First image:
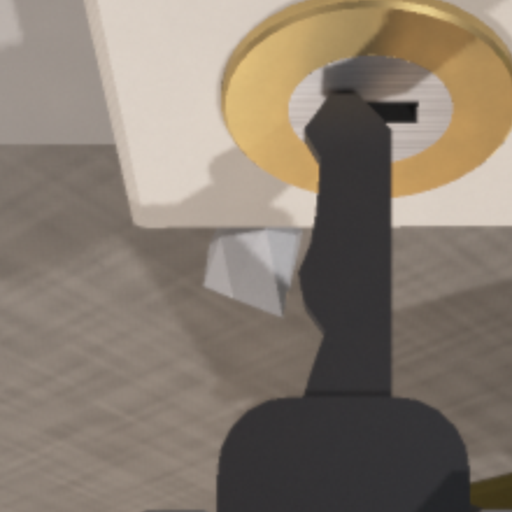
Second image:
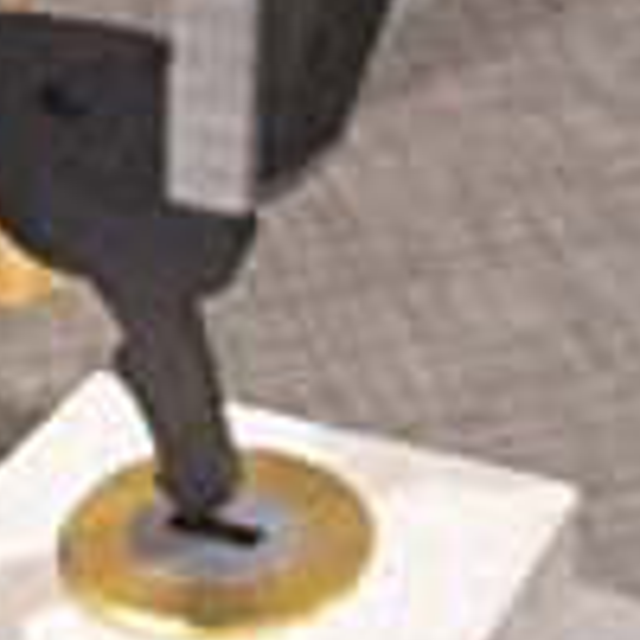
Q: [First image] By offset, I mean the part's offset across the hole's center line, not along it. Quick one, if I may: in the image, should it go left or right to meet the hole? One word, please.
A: right
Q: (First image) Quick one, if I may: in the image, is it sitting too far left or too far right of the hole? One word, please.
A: left
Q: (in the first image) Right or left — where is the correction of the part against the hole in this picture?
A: Right
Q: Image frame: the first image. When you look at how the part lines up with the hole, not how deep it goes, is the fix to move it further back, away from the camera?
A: Yes
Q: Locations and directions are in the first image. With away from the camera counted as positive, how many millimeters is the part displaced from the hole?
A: -2 mm
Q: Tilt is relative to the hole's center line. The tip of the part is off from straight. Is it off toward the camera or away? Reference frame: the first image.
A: toward
